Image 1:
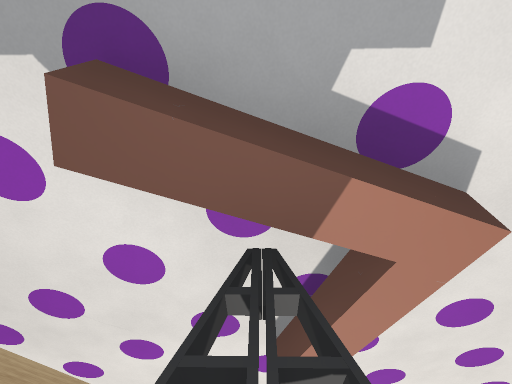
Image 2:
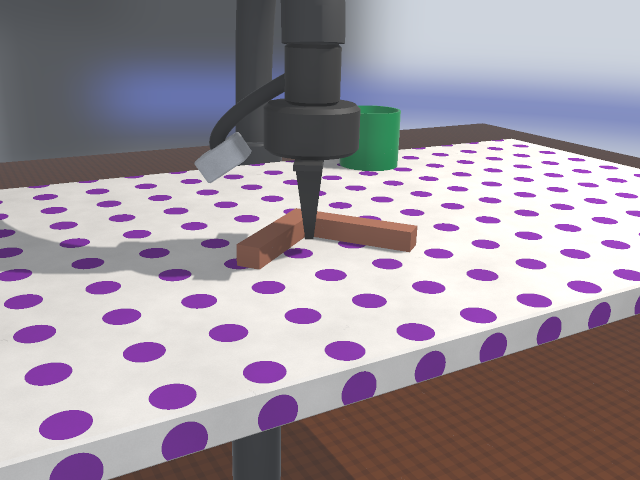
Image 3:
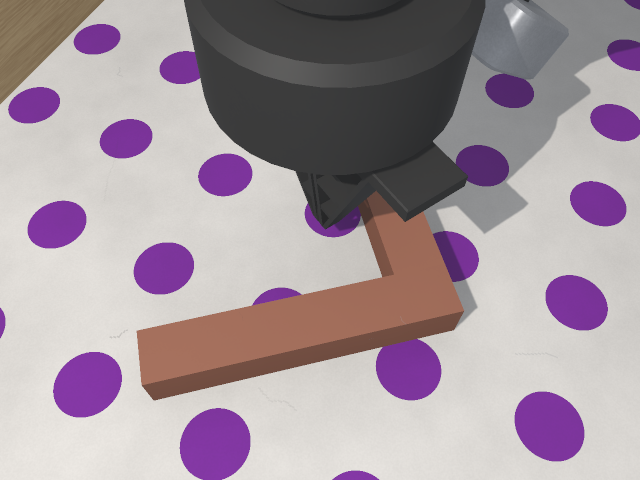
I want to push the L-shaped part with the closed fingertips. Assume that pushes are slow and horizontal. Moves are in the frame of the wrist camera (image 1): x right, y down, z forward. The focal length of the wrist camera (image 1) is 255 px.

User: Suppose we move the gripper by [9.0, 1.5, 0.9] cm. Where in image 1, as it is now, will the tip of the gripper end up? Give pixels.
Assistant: [491, 288]

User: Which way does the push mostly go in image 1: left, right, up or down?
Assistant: right

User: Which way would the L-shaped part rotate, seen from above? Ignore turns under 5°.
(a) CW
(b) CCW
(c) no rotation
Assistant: c
